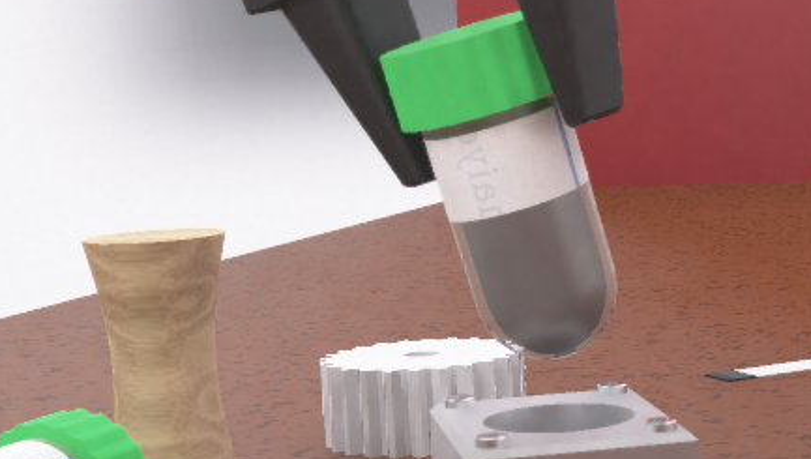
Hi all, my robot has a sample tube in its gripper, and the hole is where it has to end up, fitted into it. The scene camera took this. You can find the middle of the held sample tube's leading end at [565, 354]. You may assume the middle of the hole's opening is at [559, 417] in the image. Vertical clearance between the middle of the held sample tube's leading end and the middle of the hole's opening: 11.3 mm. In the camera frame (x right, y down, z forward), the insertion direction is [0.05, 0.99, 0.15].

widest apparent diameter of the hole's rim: 153 px
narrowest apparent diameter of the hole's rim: 29 px
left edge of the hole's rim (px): [482, 421]
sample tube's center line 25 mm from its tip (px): [527, 227]
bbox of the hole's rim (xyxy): [482, 403, 635, 433]
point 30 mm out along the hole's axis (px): [550, 256]
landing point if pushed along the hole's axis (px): [568, 413]
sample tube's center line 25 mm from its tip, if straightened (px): [558, 220]
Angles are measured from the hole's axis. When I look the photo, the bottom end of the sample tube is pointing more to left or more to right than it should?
right
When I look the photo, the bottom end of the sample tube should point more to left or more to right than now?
left
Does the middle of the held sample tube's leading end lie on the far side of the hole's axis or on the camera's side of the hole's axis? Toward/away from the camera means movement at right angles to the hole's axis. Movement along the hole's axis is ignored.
far side
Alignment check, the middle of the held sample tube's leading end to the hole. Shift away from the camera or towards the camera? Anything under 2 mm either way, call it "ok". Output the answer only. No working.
towards
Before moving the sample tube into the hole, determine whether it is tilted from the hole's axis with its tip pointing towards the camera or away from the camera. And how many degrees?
5 degrees away
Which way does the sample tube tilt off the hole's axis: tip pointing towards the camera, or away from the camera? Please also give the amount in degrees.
5 degrees away
